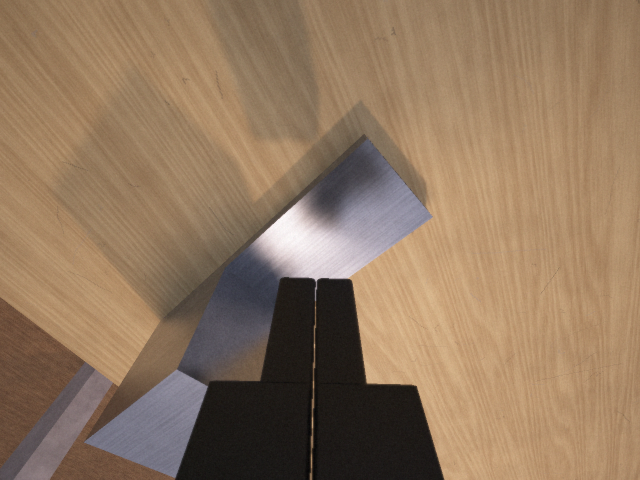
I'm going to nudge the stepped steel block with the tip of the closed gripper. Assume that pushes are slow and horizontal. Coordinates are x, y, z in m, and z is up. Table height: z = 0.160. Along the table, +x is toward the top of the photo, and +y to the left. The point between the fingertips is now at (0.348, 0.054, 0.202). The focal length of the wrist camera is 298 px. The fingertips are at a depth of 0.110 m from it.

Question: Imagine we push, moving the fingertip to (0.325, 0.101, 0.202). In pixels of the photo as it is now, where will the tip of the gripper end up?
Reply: (201, 337)

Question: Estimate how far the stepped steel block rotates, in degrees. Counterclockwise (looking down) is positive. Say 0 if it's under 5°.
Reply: 20

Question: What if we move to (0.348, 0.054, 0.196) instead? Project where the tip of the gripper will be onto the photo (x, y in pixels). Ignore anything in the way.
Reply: (316, 283)
